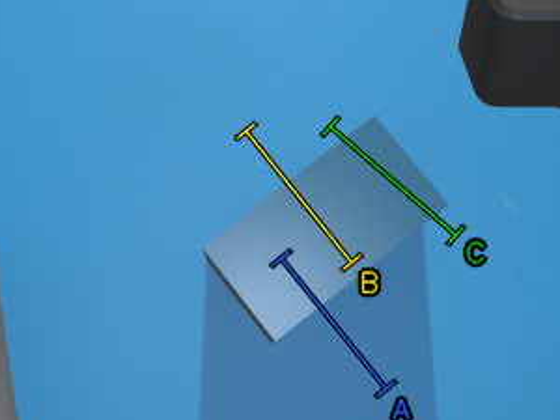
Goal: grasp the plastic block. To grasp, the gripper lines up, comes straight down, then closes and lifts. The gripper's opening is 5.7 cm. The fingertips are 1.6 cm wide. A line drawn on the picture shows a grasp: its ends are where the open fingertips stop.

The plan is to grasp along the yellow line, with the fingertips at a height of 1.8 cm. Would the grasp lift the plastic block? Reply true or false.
false
